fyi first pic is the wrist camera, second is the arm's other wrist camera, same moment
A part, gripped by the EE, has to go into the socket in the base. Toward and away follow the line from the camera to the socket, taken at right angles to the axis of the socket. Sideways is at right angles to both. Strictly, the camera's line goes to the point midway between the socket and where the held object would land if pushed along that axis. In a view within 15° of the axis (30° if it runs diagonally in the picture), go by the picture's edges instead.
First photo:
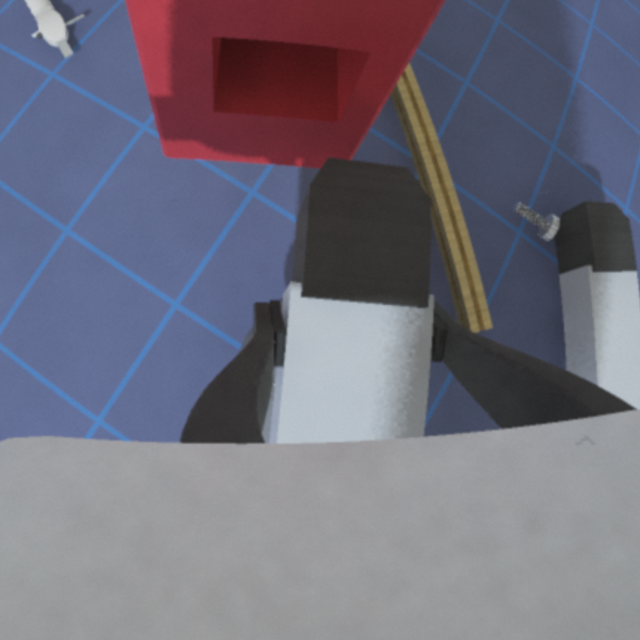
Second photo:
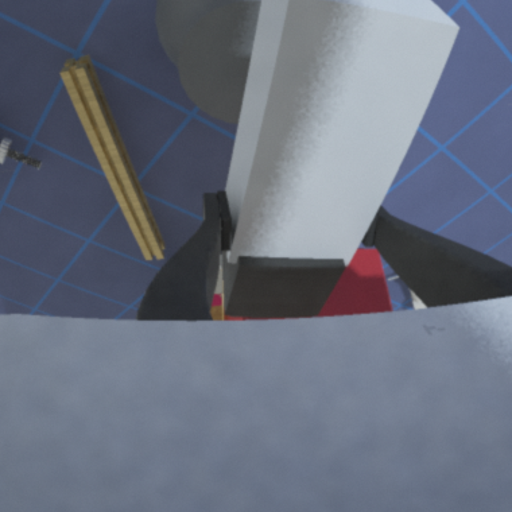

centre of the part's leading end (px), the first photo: (359, 175)
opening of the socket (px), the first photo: (283, 83)
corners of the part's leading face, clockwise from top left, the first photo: (328, 157), (407, 167), (385, 191), (316, 183)
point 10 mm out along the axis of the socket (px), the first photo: (282, 124)
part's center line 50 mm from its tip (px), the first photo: (346, 388)
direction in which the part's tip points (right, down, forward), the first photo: [0.09, -0.98, 0.15]
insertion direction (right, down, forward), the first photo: [0.06, -0.98, 0.18]
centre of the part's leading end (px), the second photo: (261, 292)
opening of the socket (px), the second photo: (319, 358)
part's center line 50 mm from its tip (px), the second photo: (305, 172)
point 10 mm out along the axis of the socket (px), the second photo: (329, 345)
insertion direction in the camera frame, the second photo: [-0.06, 0.72, 0.69]
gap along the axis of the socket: 13.0 mm
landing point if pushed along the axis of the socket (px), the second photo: (254, 312)
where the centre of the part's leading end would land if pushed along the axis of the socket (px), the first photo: (358, 128)
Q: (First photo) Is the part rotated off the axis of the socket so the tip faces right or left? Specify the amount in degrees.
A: right, 2.2 degrees
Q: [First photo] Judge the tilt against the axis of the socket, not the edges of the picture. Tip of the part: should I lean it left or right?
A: Left.
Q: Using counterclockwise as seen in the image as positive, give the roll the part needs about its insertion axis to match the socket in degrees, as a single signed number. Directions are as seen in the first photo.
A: -2.1
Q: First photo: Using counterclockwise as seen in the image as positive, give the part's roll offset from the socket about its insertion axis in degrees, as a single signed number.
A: 2.1
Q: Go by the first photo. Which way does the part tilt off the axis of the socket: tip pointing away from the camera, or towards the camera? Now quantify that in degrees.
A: towards, 1.5 degrees
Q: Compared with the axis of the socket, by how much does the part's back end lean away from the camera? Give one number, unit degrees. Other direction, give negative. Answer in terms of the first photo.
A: 1.5
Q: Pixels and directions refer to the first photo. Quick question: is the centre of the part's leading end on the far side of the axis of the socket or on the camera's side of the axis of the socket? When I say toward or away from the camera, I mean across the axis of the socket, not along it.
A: far side
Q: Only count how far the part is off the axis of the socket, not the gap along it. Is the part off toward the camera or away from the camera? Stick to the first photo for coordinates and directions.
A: away from the camera
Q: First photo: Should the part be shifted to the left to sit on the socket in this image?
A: Yes
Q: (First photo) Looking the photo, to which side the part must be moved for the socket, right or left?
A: Left
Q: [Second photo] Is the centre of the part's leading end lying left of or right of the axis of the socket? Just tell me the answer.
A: left
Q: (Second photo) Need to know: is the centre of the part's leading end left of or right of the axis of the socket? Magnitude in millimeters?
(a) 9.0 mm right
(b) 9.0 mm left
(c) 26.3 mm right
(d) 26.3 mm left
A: d
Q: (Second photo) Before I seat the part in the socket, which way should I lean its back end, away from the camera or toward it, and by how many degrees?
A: Toward the camera, by 2.5 degrees.
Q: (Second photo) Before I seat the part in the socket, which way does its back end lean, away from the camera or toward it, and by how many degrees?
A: Away from the camera, by 2.5 degrees.
